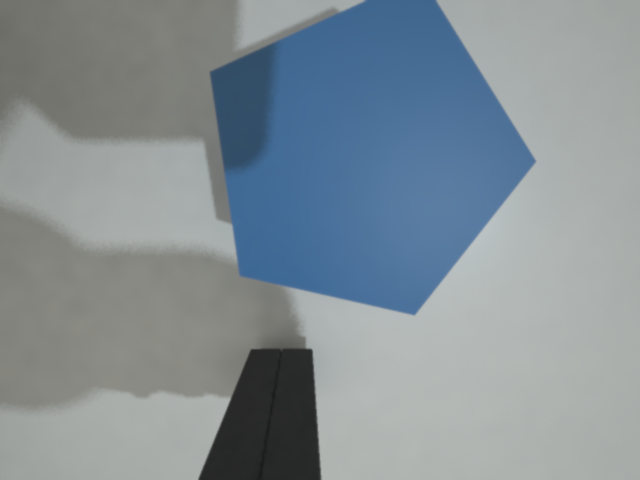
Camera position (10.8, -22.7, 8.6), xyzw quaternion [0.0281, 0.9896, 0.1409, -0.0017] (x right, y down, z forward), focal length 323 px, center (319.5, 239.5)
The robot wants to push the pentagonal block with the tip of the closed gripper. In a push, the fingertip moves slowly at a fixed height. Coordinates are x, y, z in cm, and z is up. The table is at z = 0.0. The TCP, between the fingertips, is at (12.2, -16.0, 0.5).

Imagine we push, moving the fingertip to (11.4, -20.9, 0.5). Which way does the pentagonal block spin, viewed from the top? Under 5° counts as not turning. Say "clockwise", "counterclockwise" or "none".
clockwise

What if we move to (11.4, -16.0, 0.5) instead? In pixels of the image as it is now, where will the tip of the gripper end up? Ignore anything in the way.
(311, 380)
